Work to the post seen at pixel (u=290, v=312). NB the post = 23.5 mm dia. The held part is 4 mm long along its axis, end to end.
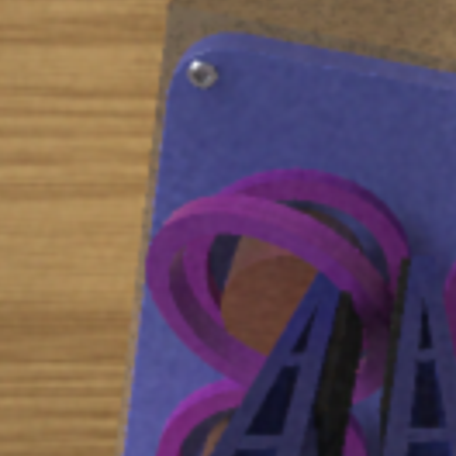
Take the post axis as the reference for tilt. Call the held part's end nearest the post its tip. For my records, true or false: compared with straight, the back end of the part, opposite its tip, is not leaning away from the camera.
False
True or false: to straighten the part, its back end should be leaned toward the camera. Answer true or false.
true
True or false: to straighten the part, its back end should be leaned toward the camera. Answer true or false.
true
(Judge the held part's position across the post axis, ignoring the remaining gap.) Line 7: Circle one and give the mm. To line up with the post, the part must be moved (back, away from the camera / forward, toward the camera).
Back, away from the camera, 18.6 mm
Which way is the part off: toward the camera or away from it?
Toward the camera, 18.6 mm.
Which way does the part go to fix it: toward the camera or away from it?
Away from the camera, 18.6 mm.
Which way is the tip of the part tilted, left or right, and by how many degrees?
Right, 17 degrees
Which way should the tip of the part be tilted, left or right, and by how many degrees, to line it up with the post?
Left, 17 degrees
